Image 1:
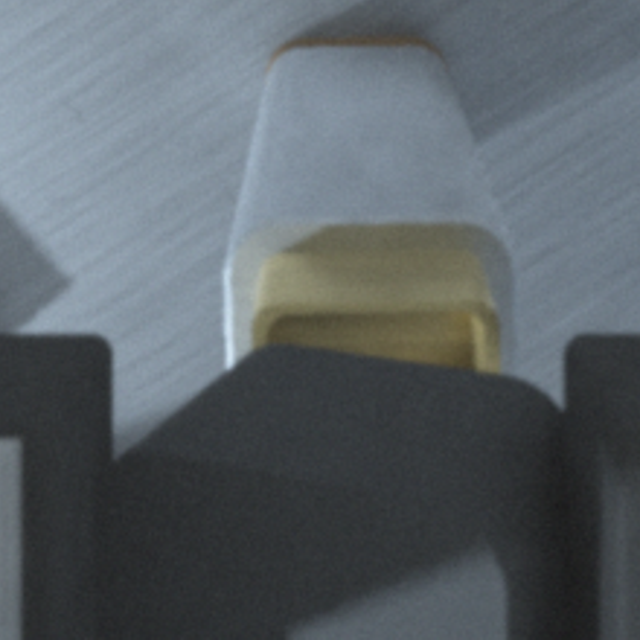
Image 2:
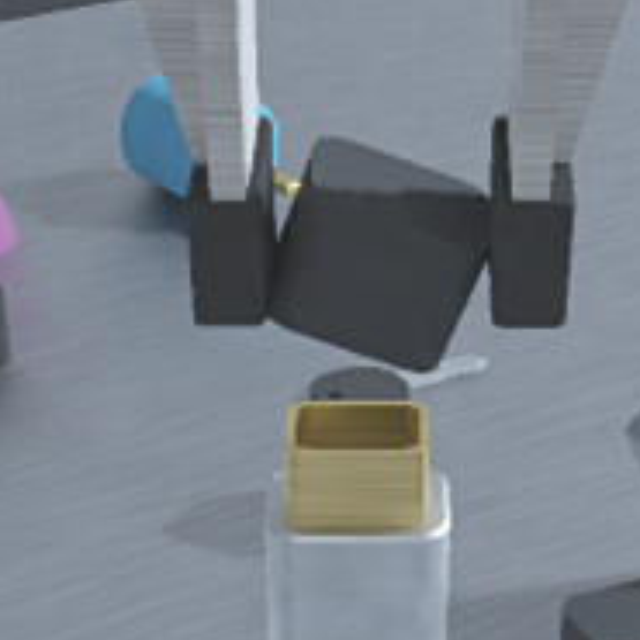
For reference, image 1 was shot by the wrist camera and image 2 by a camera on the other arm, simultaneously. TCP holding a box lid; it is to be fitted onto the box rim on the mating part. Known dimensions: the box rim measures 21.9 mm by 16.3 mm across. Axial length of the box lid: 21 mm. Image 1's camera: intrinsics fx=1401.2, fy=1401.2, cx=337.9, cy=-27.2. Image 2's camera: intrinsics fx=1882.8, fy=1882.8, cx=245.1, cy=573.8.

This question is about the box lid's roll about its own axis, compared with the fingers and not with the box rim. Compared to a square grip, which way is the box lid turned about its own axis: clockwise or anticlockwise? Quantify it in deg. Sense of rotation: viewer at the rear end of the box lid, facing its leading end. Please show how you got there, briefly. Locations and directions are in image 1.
Across its leading end, its midline runs from (226, 469) to (576, 533)
Square in the fingers, that would run from (226, 471) to (576, 531)
So it's rolled about 1° clockwise
Final answer: 1° clockwise
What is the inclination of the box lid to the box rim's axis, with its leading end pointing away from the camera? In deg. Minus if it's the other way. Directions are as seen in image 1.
5
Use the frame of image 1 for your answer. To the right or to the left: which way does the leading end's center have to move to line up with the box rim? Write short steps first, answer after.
Leading end at (393, 500), box rim at (376, 389)
Gap along the axis ≈ 18.4 mm
Pushed straight on, it lands at (384, 393)
Its miss has a component of 8.4 px to the right
Scale that way ≈ 11.31 px/mm
Offset = 8.4 / 11.31 = 0.7 mm
Final answer: left
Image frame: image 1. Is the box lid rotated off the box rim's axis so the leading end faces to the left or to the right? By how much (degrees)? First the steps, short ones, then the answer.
Leading end at (393, 500)
10 mm back along its center line: (347, 562)
If it were straight, that would be at (399, 575)
The difference has a component of 51.0 px to the left
At about 14.57 px/mm, that's 51.0 / 14.57 = 3.5 mm
Its rear end leans asin(3.5 / 10) = 20° that way, so its leading end points to the right
Final answer: 20° right
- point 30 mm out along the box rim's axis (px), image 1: (389, 584)
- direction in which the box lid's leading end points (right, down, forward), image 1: [0.35, -0.08, 0.93]
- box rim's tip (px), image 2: (357, 426)
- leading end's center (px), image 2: (351, 316)
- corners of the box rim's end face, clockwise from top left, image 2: (288, 402), (427, 401), (429, 452), (283, 451)
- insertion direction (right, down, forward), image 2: [0.03, 0.84, 0.54]
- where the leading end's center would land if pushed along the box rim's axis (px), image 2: (352, 425)
